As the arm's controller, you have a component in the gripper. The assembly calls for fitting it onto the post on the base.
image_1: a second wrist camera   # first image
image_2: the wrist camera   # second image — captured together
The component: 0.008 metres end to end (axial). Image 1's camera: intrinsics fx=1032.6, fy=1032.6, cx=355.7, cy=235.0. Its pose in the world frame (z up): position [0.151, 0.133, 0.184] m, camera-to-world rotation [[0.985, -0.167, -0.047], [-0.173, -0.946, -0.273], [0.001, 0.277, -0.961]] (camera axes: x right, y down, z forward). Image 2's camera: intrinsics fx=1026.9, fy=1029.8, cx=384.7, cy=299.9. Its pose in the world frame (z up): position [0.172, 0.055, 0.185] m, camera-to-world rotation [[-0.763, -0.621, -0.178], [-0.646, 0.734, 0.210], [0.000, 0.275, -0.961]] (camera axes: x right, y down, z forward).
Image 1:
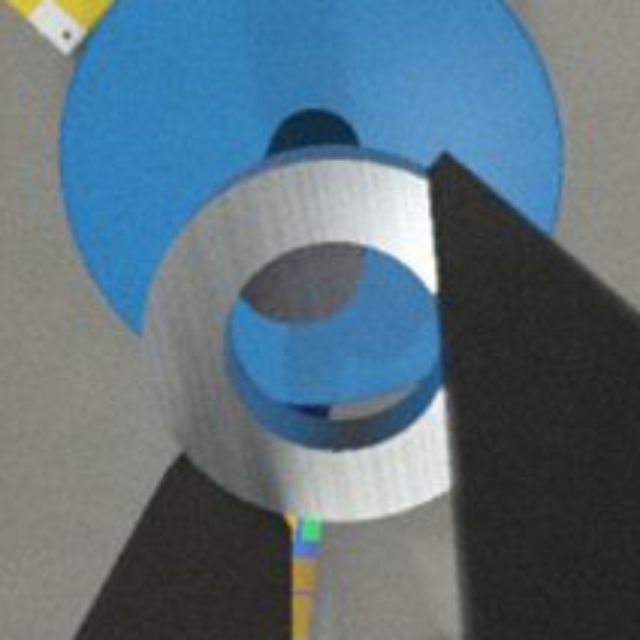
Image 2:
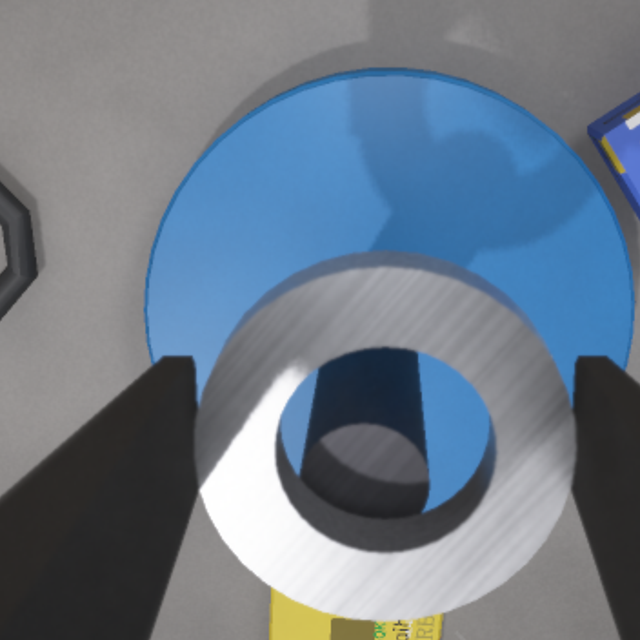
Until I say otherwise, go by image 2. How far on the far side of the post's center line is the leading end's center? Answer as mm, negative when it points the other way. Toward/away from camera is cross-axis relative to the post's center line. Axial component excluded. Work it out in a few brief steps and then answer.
Image 2: leading end at (385, 424), post at (364, 485)
Image 1: leading end at (337, 322), post at (295, 260)
Let g be the gap along the axis, d the offset away from image 2's camera, and s the offset to the right in image 2
s ≈ 2.3 mm
In image 2 it looks -7.1 mm out along the axis: 0.44 g + 0.9 d - 0.02 s = -7.1
In image 1 it looks 6.2 mm out along the axis: 0.31 g - 0.48 d + 0.82 s = 6.2
Solving: g = 1.0 mm, d = -8.3 mm
Answer: -8.3
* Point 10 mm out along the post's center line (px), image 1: (290, 288)
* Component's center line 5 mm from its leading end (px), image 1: (337, 339)
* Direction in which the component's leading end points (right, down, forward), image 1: [0.00, -0.28, 0.96]
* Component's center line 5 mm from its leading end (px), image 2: (385, 441)
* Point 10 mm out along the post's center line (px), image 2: (362, 525)
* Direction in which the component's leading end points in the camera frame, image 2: [0.00, -0.27, 0.96]
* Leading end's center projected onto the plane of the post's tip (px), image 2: (385, 420)
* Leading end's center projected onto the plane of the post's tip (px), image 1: (337, 319)
